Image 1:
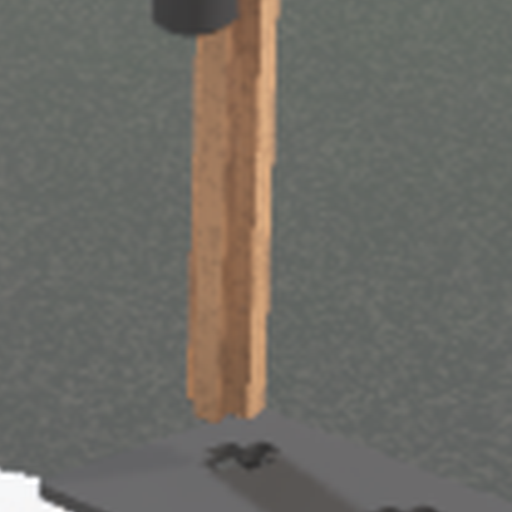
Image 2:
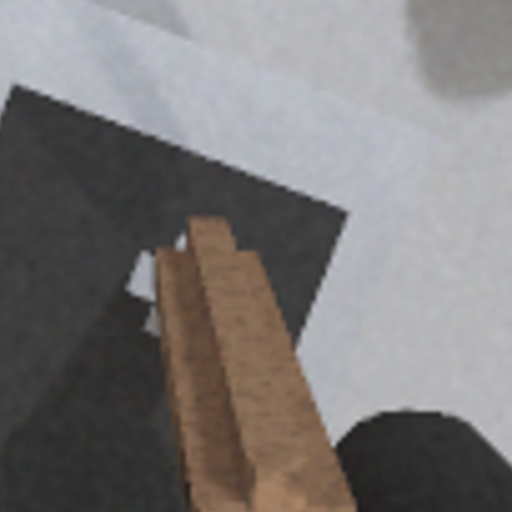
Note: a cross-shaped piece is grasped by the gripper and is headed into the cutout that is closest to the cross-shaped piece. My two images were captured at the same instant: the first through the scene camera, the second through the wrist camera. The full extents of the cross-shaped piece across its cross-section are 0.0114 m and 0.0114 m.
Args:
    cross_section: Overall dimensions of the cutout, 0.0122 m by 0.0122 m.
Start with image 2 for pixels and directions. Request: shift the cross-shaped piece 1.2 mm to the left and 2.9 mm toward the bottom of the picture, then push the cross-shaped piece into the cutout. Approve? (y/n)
No. Tilt the cross-shaped piece's tail end 7° to the right and 11° toward the top of the picture, pivoting on its tip. Roll it 20° clockwise, as seen from its tail end. Then make that move, and slide it straight in.
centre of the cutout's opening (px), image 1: [240, 456]
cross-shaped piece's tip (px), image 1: [225, 406]
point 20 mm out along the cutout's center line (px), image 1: [231, 332]
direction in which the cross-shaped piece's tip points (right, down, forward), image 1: [-0.06, 0.93, 0.36]
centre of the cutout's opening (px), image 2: [182, 289]
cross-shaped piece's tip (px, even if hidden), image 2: [203, 266]
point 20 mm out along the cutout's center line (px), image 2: [213, 296]
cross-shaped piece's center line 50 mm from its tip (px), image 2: [234, 384]
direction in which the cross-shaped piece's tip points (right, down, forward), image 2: [0.11, -0.26, 0.96]
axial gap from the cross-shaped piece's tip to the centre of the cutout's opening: 7.2 mm
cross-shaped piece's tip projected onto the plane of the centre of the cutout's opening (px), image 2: [193, 264]
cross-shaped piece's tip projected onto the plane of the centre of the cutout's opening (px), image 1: [228, 450]
